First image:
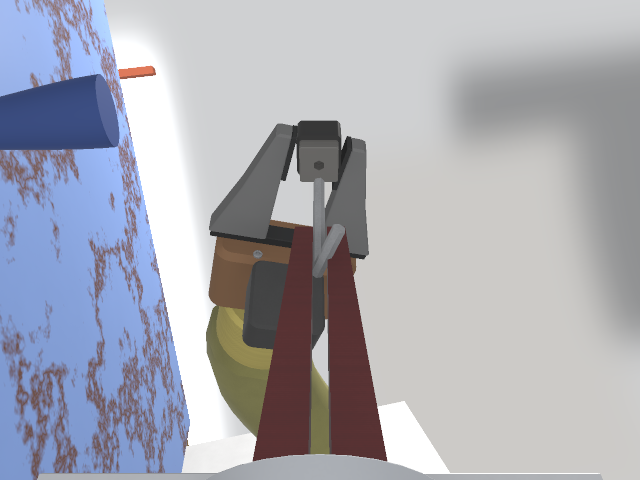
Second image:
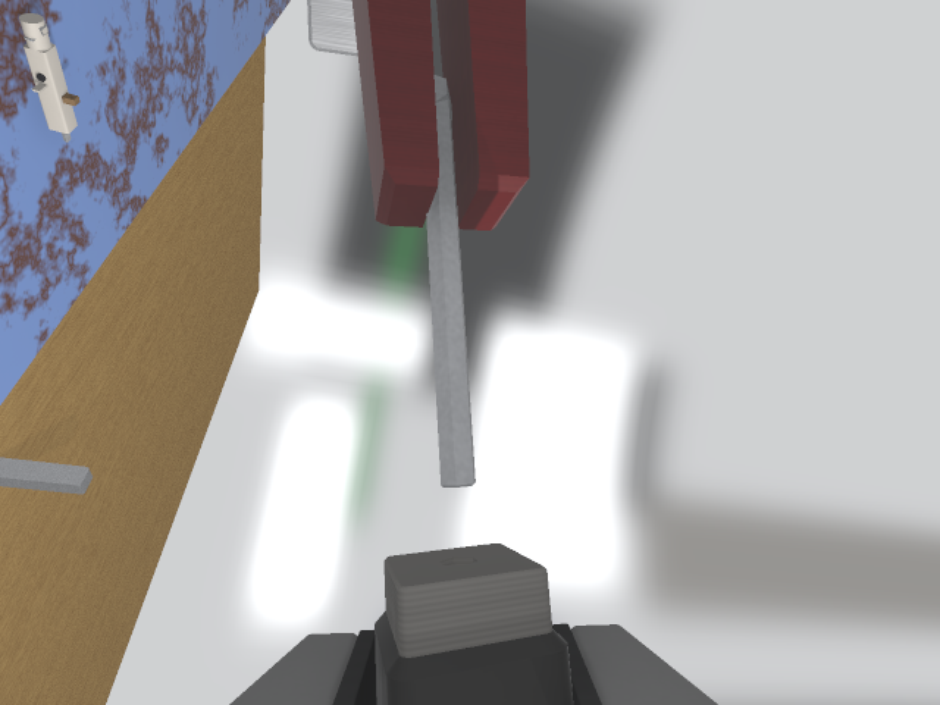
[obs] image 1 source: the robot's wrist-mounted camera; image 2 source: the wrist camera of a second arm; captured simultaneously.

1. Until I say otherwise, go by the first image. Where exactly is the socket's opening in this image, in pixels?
(318, 165)

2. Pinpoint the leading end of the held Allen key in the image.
(319, 181)

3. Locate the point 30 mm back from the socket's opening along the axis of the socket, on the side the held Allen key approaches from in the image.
(318, 205)

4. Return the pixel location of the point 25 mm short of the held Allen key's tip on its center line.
(318, 217)

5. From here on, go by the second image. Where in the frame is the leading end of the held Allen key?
(458, 486)

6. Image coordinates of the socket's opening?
(458, 561)

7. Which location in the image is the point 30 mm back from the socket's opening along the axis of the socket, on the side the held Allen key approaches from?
(444, 328)

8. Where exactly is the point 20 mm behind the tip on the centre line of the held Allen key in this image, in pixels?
(449, 329)

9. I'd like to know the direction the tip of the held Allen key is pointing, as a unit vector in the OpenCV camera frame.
[0.07, 0.98, -0.19]

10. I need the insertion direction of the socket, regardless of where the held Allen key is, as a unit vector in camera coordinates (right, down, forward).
[0.07, 0.98, -0.20]

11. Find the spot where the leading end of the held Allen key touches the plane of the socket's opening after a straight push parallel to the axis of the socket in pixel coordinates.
(463, 565)

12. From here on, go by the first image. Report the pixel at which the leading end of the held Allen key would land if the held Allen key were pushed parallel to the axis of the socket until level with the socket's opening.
(319, 170)

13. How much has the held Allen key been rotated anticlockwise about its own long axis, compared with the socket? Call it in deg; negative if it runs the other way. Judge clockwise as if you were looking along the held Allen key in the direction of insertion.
-21

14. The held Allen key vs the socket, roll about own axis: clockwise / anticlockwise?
Clockwise

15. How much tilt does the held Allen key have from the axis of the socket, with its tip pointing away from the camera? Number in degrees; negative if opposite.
0

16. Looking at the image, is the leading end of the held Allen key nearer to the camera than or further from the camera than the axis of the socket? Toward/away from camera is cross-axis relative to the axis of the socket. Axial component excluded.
Further

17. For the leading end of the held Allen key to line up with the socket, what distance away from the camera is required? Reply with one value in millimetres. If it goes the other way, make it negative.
-2.4
